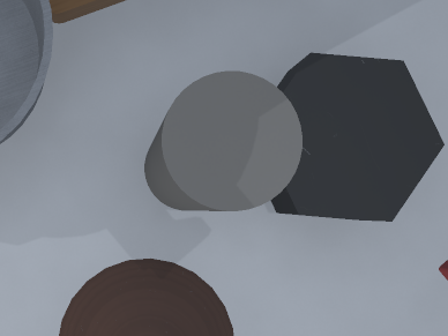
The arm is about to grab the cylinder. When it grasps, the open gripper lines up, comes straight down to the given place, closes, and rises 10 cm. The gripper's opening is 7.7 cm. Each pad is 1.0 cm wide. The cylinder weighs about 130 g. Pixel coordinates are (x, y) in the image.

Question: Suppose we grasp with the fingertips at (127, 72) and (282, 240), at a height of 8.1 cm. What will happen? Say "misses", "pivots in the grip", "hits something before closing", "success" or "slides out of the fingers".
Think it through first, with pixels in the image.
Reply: Way in: clear.
The fingers overlap it by 3.7 cm from their tips.
Width at the pads: 3.9 cm
Once gripped, the pads press on it head-on.
Weight: about 130 g
Center of mass: (203, 158), 0.3 cm horizontally from the middle of where it's gripped
The pads can hold that.
Answer: success
